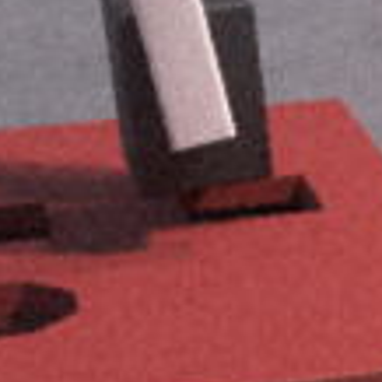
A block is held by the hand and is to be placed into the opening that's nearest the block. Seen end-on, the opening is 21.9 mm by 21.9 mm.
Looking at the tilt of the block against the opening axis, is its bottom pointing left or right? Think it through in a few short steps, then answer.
Bottom at (197, 169)
10 mm back along its center line: (189, 111)
If it were straight, that would be at (193, 110)
The difference has a component of 3.4 px left
At about 6.34 px/mm, that's 3.4 / 6.34 = 0.5 mm
Its rear end leans asin(0.5 / 10) = 3° that way, so its bottom points right
=> right

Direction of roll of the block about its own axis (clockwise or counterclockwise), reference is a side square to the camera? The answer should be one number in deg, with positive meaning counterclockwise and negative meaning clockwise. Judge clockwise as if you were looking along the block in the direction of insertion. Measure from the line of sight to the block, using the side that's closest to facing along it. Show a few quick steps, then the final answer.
Across its bottom, its midline runs from (137, 180) to (256, 159)
Square to the camera, that would run from (136, 177) to (257, 162)
So it's rolled about 7° counterclockwise
=> 7

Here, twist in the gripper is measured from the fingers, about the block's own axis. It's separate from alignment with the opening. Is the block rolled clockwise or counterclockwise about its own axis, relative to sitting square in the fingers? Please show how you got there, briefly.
Across its bottom, its midline runs from (137, 180) to (256, 159)
Square in the fingers, that would run from (136, 177) to (257, 162)
So it's rolled about 6° counterclockwise
=> counterclockwise
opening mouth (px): (248, 198)
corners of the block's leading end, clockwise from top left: (129, 161), (245, 142), (268, 178), (146, 199)
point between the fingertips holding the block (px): (197, 112)
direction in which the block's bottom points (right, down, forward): [0.07, 0.94, 0.34]
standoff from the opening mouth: 6.9 mm
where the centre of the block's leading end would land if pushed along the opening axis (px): (200, 210)
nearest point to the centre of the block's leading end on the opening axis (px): (245, 158)
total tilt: 4°
